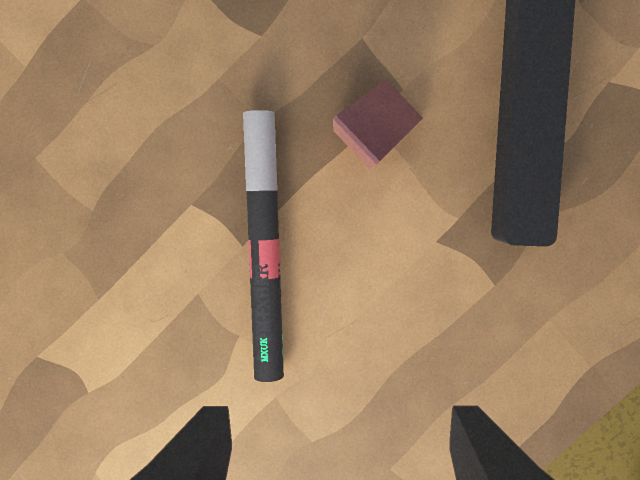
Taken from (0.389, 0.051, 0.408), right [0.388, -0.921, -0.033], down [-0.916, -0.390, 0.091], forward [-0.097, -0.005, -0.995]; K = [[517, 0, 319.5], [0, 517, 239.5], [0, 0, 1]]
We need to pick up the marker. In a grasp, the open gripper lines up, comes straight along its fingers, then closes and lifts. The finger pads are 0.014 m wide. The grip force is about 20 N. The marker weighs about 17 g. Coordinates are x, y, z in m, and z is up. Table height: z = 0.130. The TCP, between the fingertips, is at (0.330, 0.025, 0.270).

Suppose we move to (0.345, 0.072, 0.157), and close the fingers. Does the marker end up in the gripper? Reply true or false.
false

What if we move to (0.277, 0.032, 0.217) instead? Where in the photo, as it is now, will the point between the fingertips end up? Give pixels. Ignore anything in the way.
(270, 478)

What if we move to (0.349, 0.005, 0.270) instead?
(433, 393)

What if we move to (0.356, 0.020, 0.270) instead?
(393, 350)
